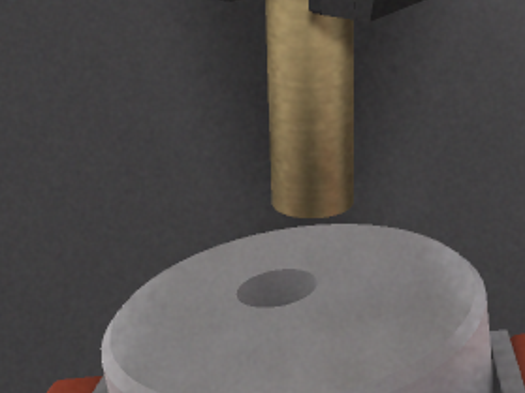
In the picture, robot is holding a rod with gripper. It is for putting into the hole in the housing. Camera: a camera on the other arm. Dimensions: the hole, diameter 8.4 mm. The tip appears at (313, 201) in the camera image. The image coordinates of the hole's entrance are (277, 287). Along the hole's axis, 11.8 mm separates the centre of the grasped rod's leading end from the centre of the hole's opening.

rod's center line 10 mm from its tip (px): (311, 100)
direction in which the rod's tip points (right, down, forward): [-0.02, 0.94, 0.33]
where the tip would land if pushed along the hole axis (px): (328, 312)
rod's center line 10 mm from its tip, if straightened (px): (299, 100)
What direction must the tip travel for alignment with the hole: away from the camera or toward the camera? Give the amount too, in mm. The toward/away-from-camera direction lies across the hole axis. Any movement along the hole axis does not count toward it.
7 mm away
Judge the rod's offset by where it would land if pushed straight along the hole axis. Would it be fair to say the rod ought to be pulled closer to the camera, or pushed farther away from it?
pushed
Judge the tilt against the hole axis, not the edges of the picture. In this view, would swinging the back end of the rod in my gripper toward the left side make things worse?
No
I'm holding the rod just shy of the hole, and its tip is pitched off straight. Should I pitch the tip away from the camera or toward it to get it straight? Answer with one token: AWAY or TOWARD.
TOWARD
